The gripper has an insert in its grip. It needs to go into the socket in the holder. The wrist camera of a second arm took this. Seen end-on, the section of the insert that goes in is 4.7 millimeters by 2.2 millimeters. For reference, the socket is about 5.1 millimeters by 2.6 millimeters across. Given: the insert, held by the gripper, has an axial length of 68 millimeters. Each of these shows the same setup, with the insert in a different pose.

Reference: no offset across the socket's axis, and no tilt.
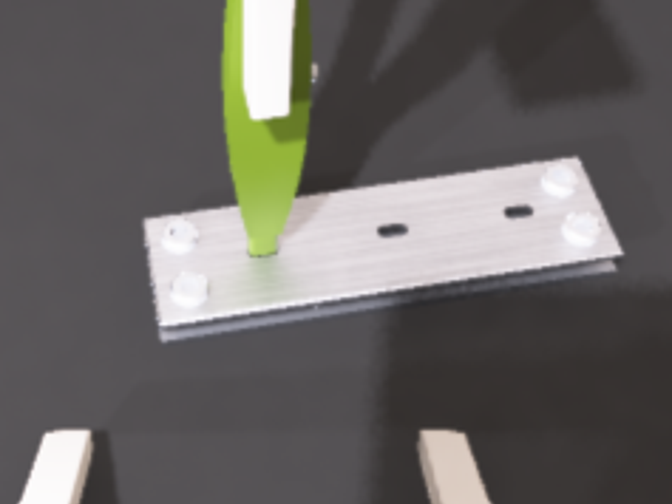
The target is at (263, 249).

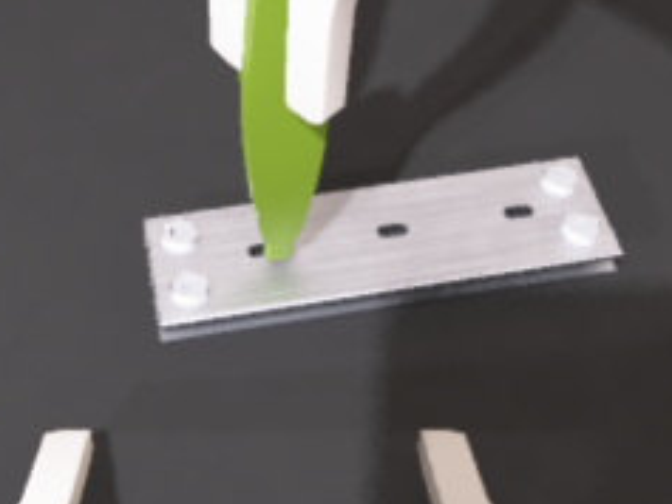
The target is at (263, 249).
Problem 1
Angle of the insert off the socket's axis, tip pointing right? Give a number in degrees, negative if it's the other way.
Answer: 0
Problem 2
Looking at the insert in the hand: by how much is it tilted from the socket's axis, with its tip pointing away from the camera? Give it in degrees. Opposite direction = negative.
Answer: 0
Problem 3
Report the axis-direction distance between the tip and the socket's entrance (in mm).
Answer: 2.0

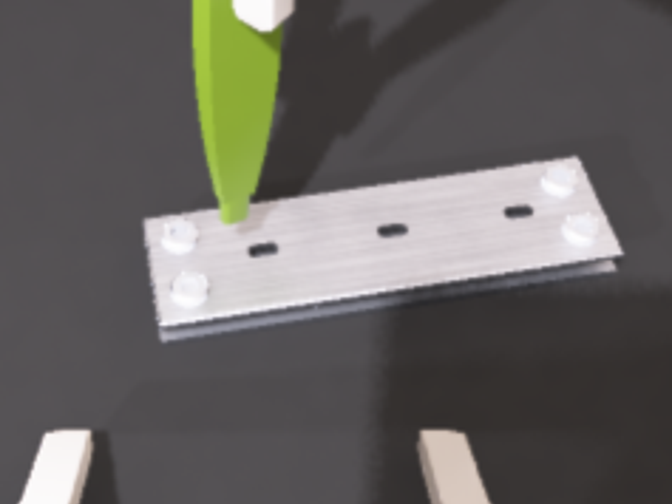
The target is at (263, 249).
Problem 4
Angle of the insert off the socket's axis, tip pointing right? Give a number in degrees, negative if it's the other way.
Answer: -1
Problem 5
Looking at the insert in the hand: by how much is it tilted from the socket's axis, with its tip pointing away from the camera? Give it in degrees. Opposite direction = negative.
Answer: -10
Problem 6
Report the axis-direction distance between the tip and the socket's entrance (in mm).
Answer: 8.8

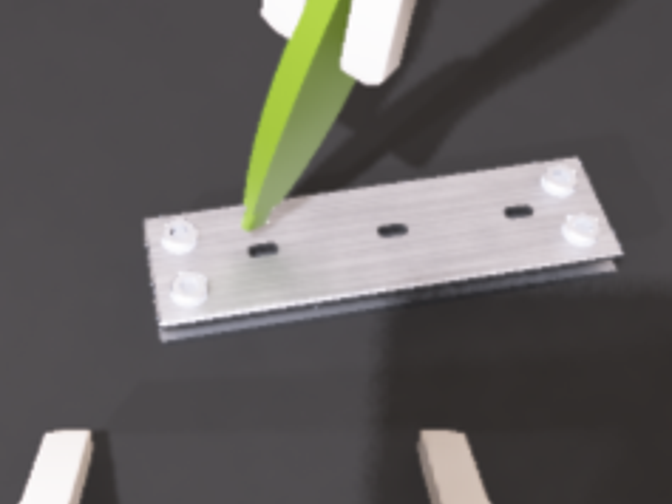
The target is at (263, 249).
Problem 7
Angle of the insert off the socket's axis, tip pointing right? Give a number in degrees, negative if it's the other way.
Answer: -15
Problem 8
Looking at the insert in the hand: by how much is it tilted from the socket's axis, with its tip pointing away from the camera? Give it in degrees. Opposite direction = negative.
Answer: -2
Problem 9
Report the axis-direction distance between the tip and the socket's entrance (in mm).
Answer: 4.1

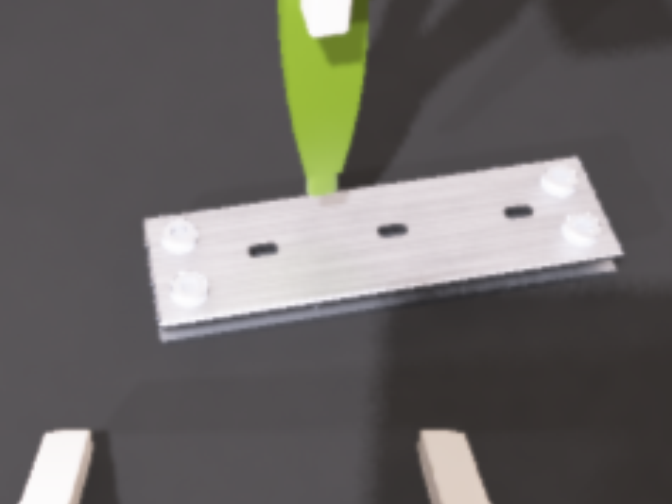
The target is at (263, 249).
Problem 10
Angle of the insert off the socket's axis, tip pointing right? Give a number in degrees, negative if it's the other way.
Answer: +3
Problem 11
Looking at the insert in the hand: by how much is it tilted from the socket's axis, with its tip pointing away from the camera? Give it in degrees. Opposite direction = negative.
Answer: -1
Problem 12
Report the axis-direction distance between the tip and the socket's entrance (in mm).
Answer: 9.1

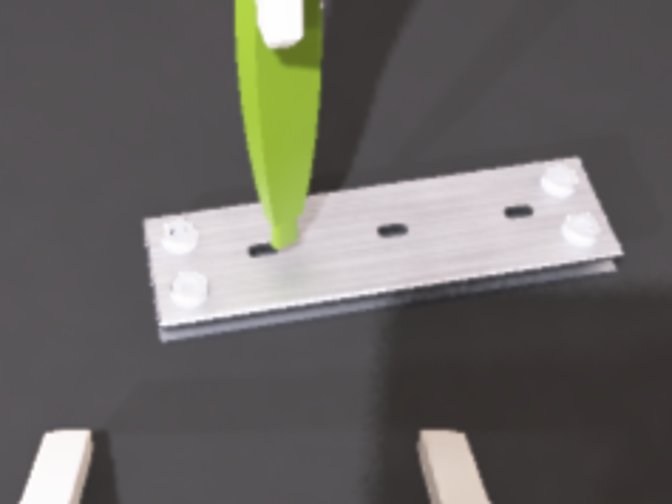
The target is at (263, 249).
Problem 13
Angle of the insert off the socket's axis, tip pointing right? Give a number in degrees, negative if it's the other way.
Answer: +3
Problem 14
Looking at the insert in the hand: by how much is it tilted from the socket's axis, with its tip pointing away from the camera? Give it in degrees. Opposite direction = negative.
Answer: -16
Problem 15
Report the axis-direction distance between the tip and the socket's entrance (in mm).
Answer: 3.4

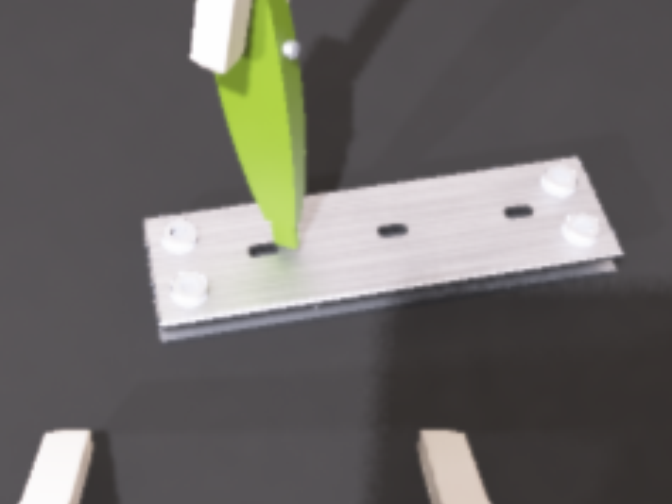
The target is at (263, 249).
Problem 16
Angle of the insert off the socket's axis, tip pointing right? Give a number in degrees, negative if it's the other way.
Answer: +9
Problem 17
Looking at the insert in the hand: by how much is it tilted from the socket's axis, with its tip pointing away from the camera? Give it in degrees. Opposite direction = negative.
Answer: -9
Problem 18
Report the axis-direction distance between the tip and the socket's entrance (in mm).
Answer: 1.4

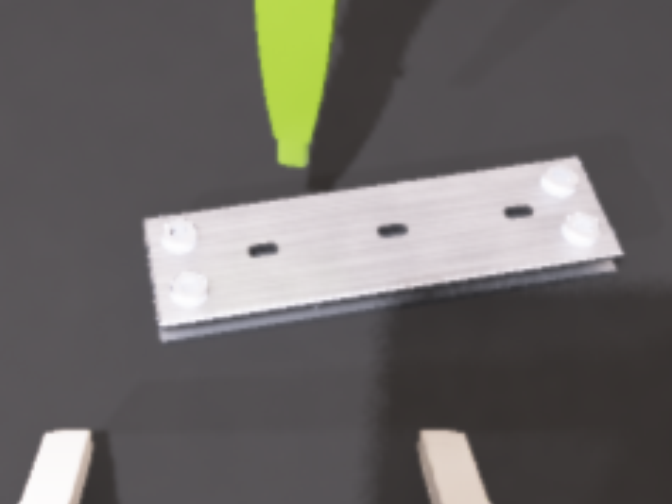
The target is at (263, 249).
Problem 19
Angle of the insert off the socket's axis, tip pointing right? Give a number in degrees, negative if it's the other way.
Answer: +1
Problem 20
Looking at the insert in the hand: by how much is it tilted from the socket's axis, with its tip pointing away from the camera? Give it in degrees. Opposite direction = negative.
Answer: -10
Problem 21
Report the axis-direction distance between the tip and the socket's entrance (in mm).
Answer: 14.0
